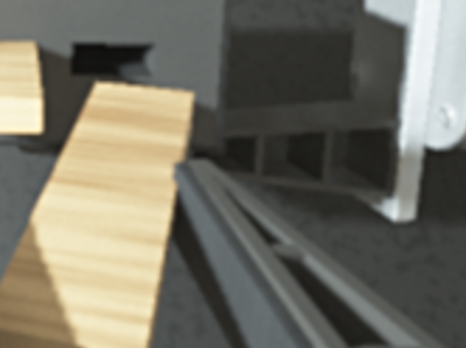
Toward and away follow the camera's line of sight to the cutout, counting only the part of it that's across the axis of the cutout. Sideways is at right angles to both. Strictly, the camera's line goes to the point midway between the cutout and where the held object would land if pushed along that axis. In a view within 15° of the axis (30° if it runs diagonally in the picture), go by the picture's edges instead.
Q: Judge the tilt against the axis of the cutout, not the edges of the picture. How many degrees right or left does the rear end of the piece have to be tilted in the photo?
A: 15° right.

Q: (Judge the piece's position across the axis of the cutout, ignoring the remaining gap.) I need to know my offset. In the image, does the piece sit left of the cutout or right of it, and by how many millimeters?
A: Right of it, 1.5 mm

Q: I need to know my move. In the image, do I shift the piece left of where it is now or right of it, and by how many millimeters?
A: Left of it, 1.5 mm
